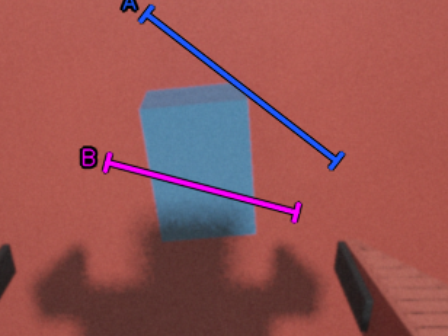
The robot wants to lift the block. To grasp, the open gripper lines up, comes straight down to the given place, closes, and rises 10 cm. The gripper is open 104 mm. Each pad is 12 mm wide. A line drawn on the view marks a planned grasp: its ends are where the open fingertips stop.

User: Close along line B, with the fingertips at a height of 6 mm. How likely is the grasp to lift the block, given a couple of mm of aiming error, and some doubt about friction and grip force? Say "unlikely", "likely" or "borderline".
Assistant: likely
